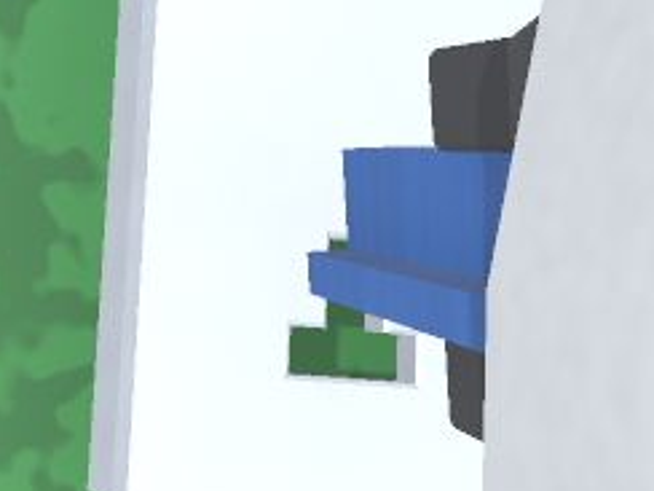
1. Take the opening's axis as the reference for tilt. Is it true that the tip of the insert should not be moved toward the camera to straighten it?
No

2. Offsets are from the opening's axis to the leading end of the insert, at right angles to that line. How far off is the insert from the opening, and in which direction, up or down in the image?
9 mm up

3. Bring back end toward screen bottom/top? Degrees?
Toward screen top, 5°

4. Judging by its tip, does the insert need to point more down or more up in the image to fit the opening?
down

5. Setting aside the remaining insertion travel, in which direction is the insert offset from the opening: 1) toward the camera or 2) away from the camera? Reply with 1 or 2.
1

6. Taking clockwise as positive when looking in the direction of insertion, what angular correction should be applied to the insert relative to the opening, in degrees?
8°

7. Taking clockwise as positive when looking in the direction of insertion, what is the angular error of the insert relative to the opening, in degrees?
-8°

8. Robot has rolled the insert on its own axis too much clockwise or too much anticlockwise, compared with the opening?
anticlockwise
